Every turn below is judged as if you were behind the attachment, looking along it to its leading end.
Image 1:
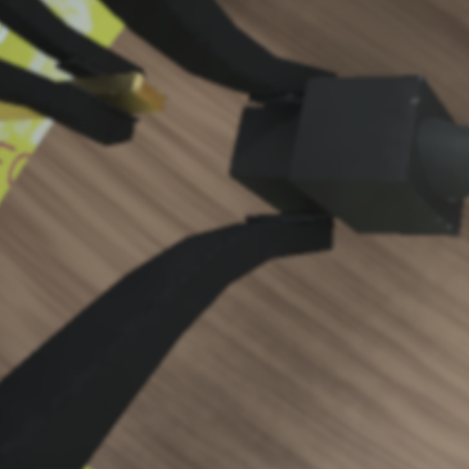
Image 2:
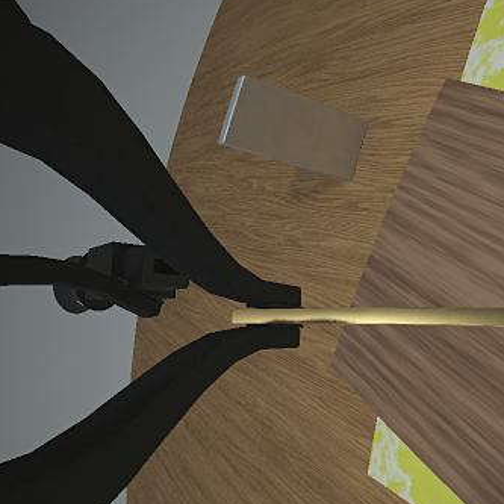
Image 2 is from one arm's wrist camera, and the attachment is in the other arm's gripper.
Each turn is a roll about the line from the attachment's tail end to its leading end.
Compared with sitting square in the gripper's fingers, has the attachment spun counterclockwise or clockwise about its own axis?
Clockwise

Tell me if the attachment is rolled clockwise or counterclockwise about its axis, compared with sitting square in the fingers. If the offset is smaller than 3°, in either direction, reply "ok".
Clockwise
